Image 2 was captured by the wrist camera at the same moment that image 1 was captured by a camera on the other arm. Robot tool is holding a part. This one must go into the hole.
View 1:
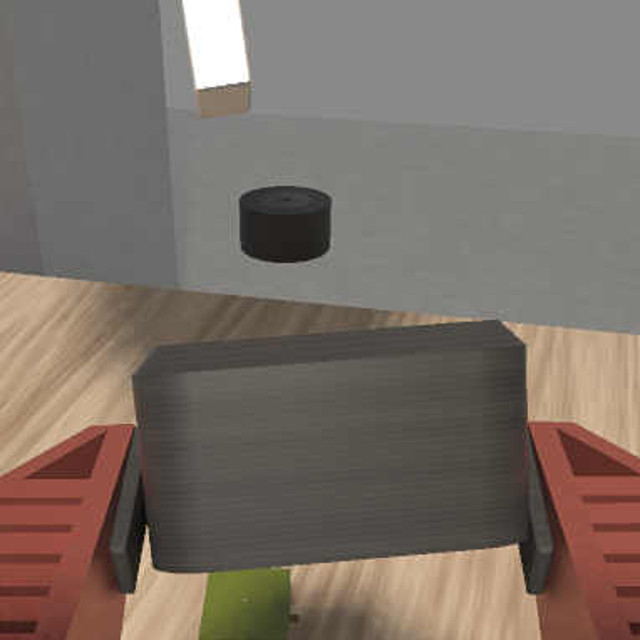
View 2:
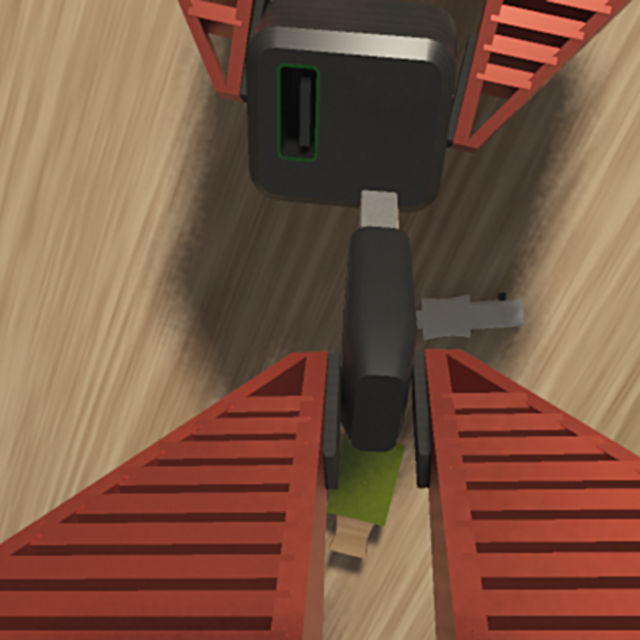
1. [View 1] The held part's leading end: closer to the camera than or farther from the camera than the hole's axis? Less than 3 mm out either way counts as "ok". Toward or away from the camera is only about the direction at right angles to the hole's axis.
farther
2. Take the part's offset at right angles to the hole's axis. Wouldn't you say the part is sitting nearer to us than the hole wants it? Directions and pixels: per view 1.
No
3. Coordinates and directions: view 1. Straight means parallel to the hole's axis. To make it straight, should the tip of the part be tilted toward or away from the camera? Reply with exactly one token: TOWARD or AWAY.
TOWARD
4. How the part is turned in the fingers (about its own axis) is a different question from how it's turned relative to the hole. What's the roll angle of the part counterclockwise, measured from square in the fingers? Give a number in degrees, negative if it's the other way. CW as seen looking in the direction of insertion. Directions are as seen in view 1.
-6
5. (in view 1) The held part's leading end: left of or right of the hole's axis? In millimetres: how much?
13 mm left
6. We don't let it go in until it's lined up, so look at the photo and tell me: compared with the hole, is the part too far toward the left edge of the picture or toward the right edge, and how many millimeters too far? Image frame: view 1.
Toward the left edge, 13 mm
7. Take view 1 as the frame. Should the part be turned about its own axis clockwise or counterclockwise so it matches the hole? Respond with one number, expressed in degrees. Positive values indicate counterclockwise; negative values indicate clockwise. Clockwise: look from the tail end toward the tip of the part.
1
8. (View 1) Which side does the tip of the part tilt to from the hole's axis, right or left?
right
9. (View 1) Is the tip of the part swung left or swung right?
It's swung right.
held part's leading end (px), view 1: (224, 103)
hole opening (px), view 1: (406, 327)
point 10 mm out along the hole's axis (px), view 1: (400, 193)
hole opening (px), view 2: (297, 114)
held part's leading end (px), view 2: (374, 234)
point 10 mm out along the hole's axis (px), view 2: (287, 145)
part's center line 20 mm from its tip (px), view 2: (375, 319)
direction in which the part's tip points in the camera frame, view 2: [0.03, -0.70, 0.71]
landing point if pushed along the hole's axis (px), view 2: (383, 168)
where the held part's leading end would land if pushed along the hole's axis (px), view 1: (244, 341)
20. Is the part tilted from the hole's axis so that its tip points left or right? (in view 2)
left
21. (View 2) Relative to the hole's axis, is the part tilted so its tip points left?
yes
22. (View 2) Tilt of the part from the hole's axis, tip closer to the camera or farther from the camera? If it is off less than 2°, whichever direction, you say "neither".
farther
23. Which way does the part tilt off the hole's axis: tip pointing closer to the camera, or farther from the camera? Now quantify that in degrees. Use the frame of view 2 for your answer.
3° farther
